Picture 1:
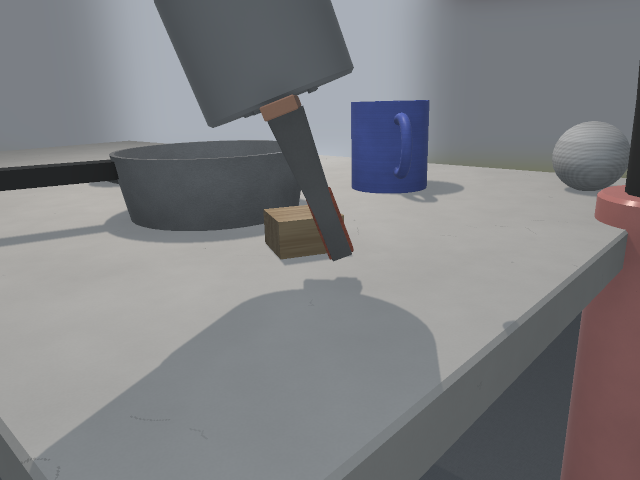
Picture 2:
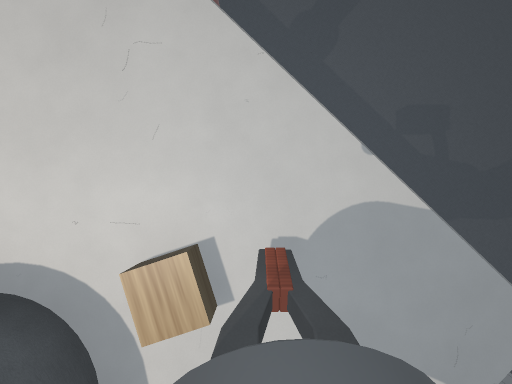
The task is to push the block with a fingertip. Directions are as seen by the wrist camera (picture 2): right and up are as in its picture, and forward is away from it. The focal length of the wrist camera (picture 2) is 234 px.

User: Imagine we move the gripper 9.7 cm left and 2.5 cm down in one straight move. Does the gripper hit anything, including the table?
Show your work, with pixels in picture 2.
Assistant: Path of the gripper's tip: (274, 257) to (110, 299)
Height above the table: 1.5 cm to 1.5 cm
After 3.3 cm, a finger hits the block at (198, 290).
Answer: Yes

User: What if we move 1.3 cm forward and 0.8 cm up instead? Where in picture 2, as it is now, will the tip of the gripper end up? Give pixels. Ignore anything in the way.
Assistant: (272, 239)

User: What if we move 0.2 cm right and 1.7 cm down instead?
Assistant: (278, 286)
